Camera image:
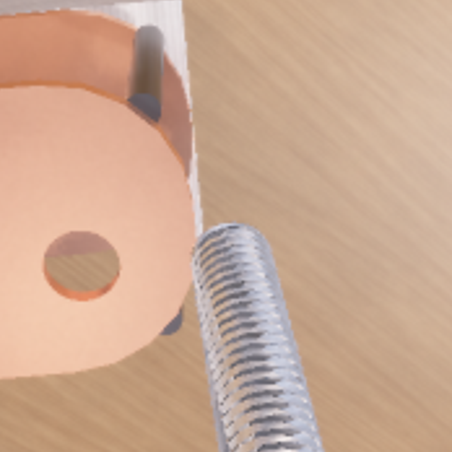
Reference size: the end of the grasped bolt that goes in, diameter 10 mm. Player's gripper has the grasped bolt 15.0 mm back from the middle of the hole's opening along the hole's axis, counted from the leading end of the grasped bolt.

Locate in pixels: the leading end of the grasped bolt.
(230, 253)
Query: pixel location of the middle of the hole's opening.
(81, 266)
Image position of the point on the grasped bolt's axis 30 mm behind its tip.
(264, 421)
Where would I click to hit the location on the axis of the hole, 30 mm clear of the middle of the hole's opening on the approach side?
(60, 384)
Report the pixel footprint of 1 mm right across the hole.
7.5
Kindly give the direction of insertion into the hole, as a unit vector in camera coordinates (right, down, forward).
[-0.02, -0.32, 0.95]
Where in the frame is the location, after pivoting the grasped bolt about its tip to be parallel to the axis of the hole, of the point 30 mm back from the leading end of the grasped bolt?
(242, 385)
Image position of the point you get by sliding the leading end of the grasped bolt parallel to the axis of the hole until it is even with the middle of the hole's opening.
(225, 205)
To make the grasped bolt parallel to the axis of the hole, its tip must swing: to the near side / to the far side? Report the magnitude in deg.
far side, 8 degrees
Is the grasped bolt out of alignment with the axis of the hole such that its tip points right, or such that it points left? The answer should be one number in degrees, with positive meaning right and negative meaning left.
-5
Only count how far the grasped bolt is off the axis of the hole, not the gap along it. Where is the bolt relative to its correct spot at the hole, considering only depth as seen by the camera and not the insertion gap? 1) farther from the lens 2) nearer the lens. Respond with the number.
2
